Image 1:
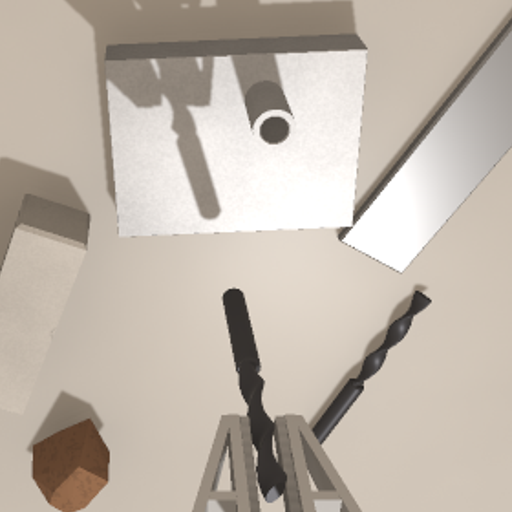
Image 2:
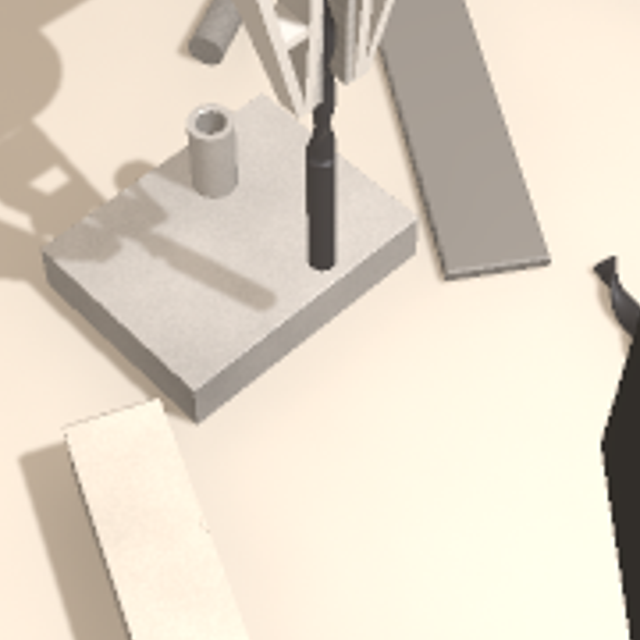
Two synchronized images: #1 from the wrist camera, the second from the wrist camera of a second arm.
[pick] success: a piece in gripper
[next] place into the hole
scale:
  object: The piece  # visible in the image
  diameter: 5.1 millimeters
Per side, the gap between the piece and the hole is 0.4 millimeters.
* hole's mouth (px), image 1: (274, 130)
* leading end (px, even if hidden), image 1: (233, 296)
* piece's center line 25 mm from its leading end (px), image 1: (247, 361)
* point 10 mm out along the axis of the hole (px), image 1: (281, 150)
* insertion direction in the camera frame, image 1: [-0.02, -0.52, 0.85]
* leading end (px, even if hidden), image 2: (322, 261)
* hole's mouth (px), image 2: (210, 121)
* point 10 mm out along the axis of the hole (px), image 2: (207, 85)
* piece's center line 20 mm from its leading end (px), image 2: (321, 185)
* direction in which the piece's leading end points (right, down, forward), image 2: [0.03, 0.62, 0.78]
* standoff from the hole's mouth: 2.4 mm
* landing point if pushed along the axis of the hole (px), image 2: (322, 269)
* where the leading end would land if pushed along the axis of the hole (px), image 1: (232, 290)
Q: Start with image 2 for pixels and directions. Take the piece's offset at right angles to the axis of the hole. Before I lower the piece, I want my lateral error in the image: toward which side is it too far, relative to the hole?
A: The right.
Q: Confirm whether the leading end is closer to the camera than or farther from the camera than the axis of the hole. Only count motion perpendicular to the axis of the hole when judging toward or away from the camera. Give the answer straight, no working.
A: closer
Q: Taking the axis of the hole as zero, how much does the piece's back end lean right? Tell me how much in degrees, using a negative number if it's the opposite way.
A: 0
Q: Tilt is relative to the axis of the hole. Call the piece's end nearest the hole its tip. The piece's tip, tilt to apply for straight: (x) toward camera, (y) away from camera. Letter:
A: y
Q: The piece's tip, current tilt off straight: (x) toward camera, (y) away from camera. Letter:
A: x
